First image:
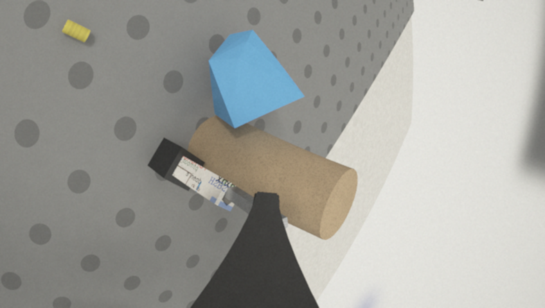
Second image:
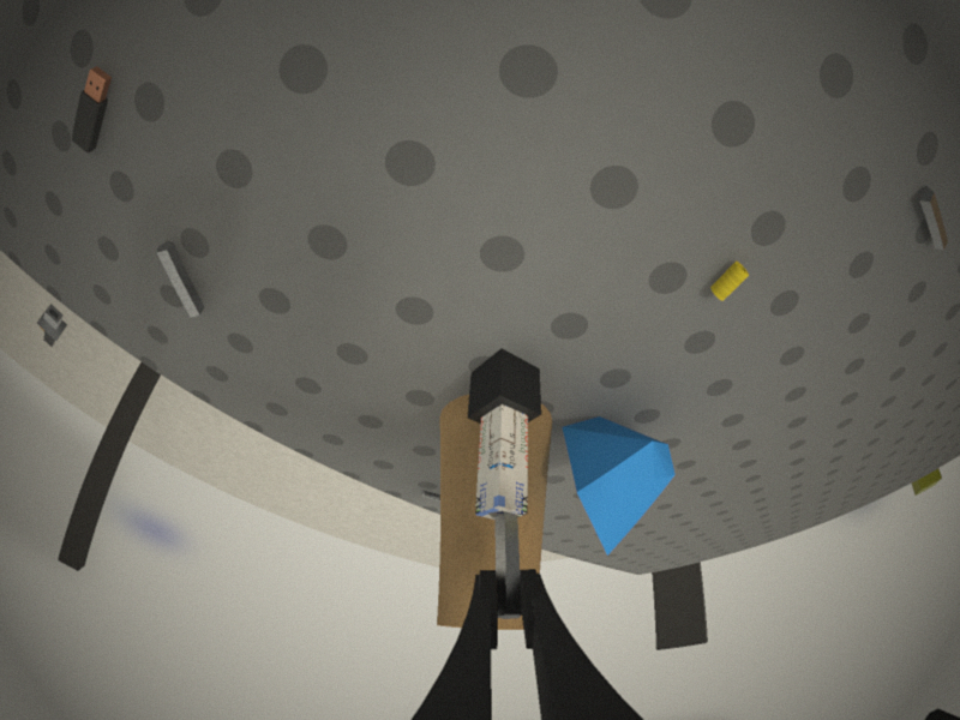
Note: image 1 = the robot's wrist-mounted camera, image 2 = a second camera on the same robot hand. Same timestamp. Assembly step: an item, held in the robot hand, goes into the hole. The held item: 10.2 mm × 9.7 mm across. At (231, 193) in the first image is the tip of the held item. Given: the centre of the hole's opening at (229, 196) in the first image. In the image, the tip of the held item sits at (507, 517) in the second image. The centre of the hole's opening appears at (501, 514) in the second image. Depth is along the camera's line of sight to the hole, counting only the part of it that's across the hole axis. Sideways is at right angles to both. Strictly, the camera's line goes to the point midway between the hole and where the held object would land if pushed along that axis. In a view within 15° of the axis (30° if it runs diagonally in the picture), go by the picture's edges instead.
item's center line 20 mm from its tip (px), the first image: (250, 206)
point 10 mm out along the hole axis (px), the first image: (240, 203)
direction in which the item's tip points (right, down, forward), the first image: [-0.66, -0.26, 0.70]
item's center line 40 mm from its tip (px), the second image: (509, 603)
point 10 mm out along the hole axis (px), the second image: (500, 536)
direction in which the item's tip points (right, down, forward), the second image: [0.01, -0.67, 0.74]
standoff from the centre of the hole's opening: 0.8 mm
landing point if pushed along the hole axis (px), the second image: (507, 515)
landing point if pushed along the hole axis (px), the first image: (230, 192)

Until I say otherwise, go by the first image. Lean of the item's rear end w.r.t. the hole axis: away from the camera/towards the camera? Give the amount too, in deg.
towards, 8 degrees

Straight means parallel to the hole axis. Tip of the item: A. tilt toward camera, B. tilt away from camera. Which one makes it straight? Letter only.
A

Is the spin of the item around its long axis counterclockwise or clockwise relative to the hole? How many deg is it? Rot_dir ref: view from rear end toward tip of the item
counterclockwise, 16 degrees

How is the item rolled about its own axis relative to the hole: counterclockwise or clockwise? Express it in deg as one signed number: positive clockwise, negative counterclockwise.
-16

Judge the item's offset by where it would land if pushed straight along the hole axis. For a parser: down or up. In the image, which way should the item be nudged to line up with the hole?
down
